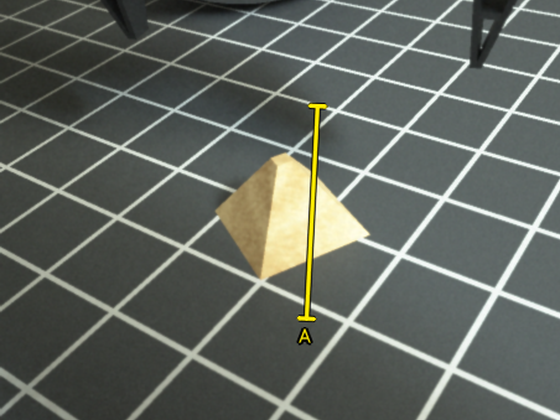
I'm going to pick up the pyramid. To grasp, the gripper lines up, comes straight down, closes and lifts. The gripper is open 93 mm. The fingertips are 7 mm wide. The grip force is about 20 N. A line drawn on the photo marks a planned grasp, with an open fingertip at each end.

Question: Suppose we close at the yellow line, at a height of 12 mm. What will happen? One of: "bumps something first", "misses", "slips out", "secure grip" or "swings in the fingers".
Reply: slips out
